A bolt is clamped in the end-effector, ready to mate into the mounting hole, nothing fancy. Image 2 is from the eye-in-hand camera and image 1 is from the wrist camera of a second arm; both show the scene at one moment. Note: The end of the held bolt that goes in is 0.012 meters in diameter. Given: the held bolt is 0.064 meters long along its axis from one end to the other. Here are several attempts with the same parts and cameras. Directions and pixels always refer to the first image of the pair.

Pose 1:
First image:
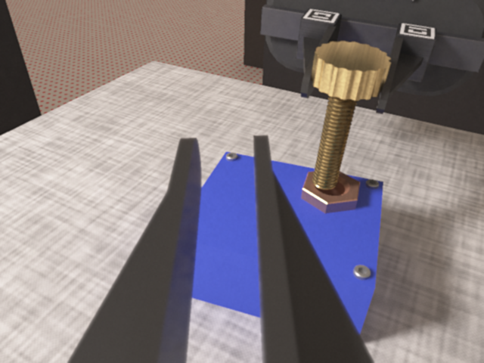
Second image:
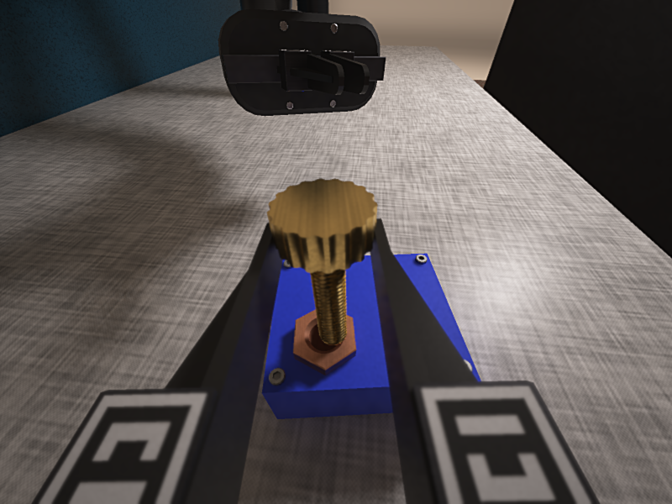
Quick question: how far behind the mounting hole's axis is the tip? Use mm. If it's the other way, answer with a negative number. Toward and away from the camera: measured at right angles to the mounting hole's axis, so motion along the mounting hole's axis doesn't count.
0.3
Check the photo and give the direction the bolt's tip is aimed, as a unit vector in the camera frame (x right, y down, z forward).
[-0.04, 0.76, 0.64]

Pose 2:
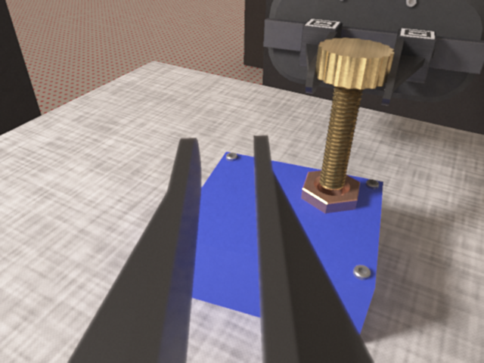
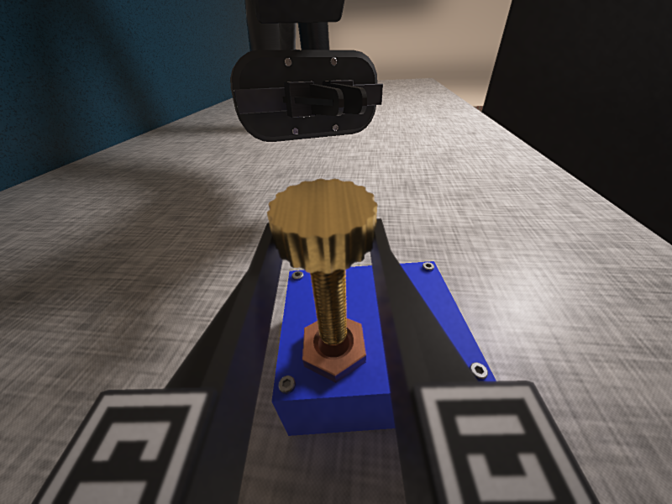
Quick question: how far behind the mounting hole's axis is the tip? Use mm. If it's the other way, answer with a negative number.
-2.1
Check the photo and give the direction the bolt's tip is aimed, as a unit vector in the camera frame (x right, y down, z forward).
[-0.02, 0.83, 0.55]
